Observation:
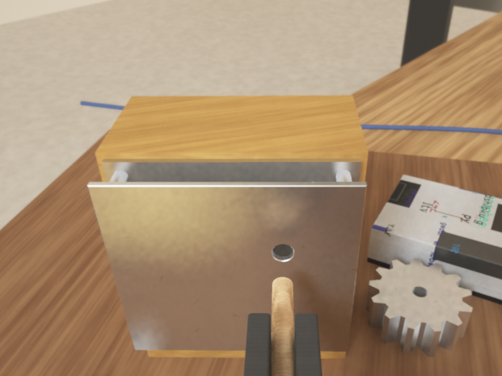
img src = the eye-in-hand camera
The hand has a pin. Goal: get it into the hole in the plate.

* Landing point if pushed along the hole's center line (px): (282,254)
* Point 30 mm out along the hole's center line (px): (282,321)
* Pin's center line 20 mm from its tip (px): (282,334)
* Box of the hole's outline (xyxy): [272, 244, 293, 260]
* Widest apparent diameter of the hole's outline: 21 px
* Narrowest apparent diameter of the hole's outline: 16 px
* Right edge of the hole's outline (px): (293,253)
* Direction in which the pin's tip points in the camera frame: [0.01, -0.58, 0.81]
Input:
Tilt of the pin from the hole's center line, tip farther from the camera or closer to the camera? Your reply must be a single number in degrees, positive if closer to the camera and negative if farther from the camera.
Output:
-1
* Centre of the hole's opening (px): (282,252)
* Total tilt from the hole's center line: 1°
